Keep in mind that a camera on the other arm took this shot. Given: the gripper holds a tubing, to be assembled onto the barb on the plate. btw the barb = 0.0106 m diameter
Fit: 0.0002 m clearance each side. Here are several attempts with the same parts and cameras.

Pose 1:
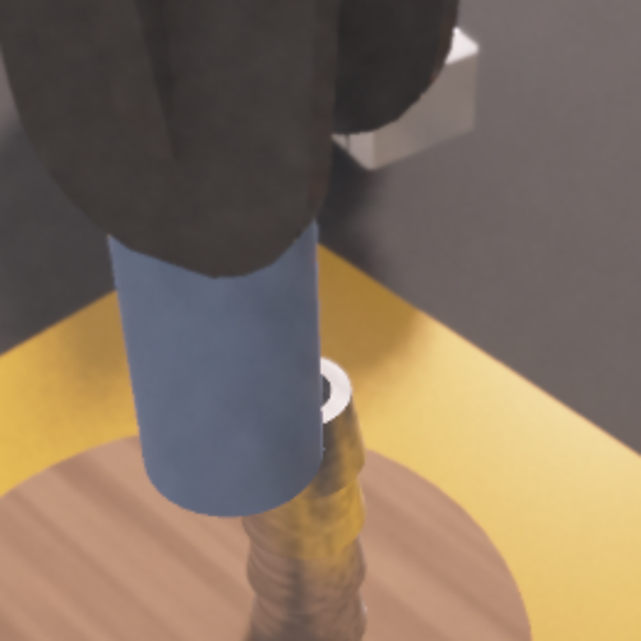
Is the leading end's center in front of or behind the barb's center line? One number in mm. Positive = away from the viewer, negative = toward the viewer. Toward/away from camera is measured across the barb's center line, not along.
-6.4
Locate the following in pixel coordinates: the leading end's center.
(233, 453)
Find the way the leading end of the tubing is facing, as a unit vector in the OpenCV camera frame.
[-0.02, 0.67, 0.74]

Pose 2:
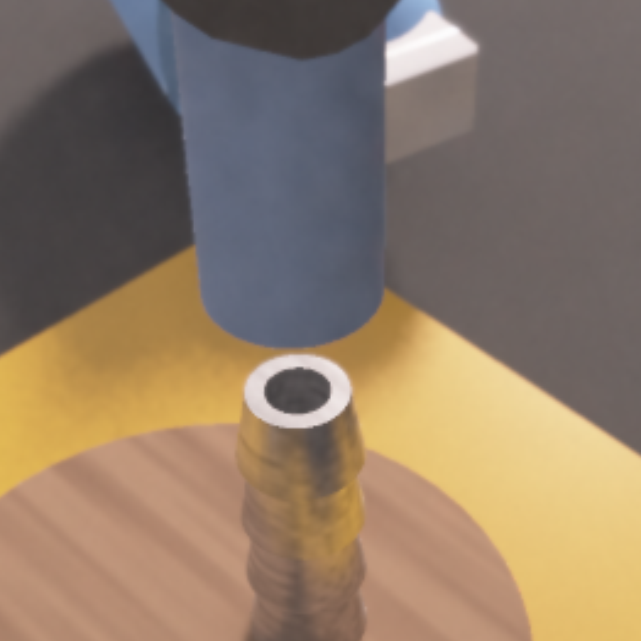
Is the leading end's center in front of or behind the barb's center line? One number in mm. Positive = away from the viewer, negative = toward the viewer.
0.0
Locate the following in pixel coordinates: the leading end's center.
(292, 289)
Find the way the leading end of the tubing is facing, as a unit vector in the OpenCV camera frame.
[-0.02, 0.67, 0.74]

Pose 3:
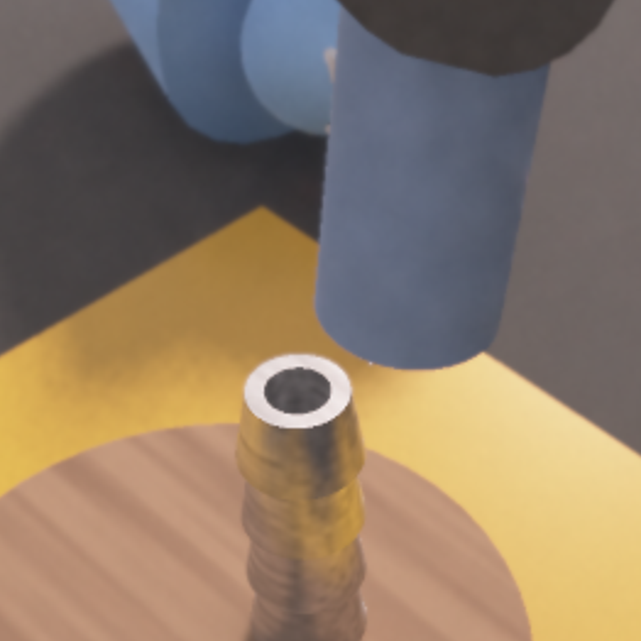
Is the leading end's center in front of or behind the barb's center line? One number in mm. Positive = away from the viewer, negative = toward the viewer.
-3.1
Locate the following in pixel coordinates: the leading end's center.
(407, 312)
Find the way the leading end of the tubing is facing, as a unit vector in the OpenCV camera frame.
[-0.11, 0.69, 0.71]

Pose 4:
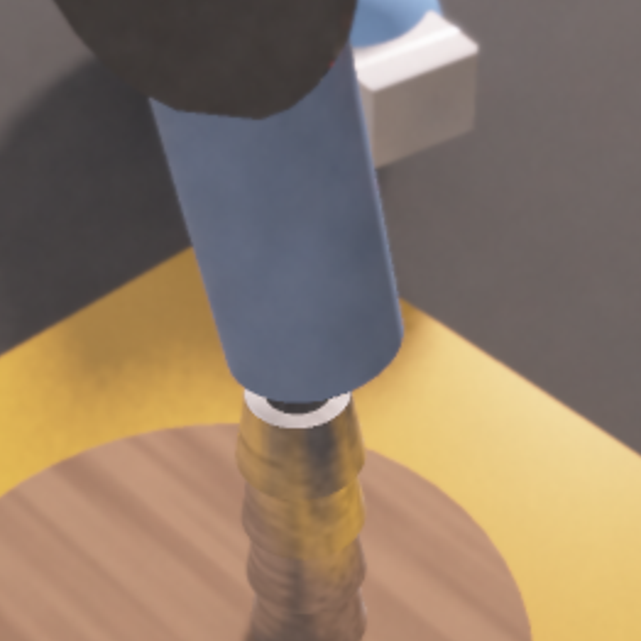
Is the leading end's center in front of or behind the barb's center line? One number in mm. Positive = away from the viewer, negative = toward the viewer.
-1.2
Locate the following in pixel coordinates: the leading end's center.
(315, 344)
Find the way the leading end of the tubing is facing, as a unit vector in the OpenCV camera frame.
[0.14, 0.69, 0.71]

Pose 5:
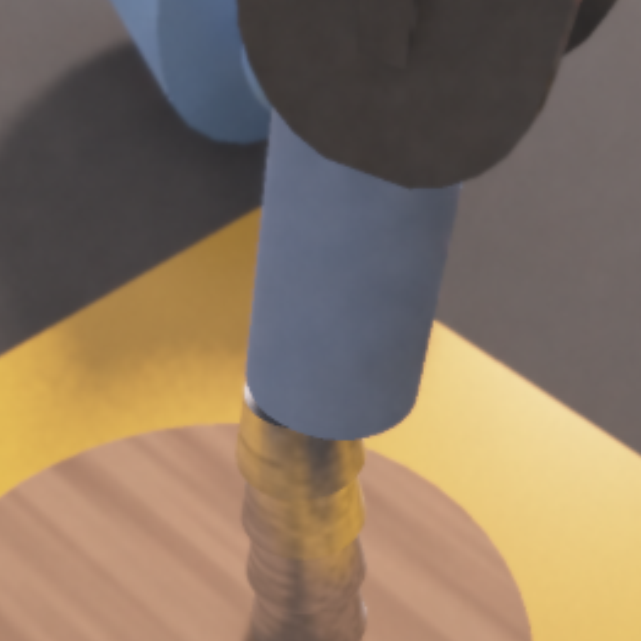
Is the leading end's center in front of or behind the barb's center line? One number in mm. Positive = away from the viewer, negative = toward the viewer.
-0.5
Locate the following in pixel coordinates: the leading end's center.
(332, 381)
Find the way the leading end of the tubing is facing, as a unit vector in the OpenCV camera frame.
[-0.15, 0.68, 0.72]

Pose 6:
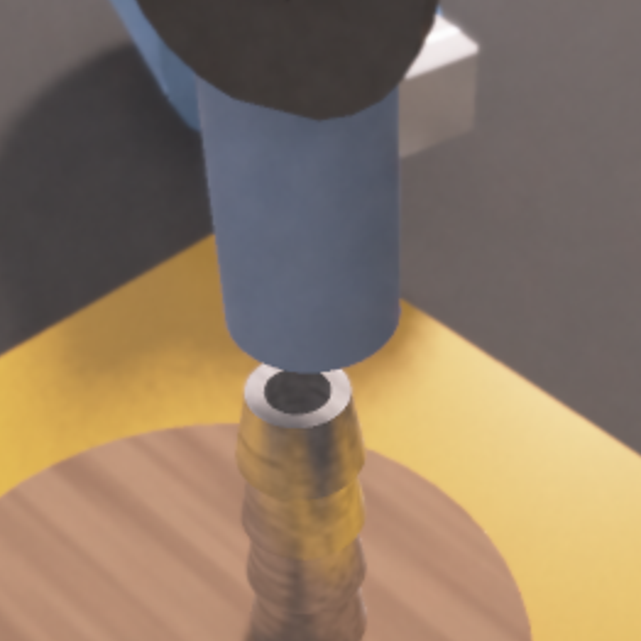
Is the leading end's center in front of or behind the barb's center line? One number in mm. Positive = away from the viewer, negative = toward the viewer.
2.8
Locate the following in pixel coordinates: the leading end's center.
(313, 312)
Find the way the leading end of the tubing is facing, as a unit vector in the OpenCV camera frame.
[0.00, 0.63, 0.77]

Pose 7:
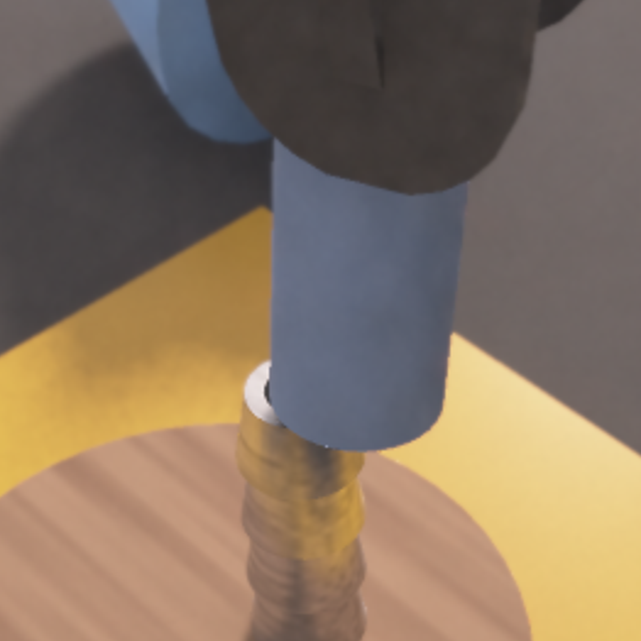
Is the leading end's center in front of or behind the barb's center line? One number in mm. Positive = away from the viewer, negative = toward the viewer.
-1.9
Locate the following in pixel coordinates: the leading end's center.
(356, 398)
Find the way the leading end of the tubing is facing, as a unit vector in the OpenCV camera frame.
[-0.07, 0.74, 0.67]

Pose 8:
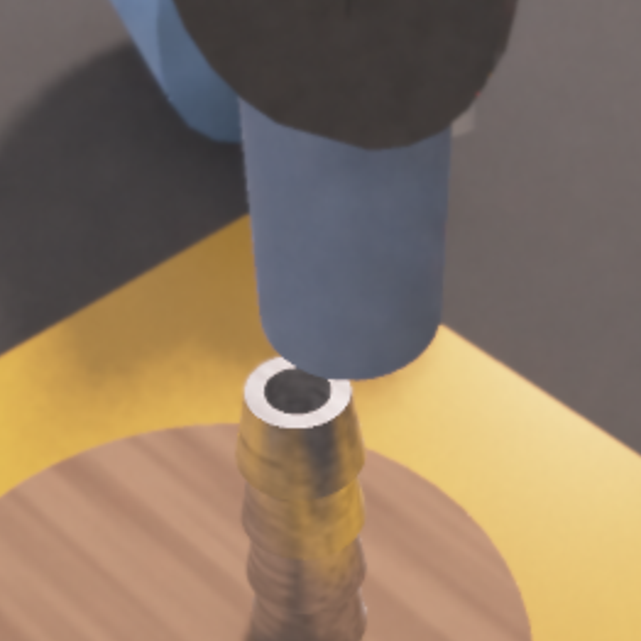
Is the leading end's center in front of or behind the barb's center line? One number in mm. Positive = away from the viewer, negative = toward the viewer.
-0.6
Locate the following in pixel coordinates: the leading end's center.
(350, 310)
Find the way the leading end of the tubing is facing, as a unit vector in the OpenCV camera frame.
[-0.02, 0.54, 0.84]
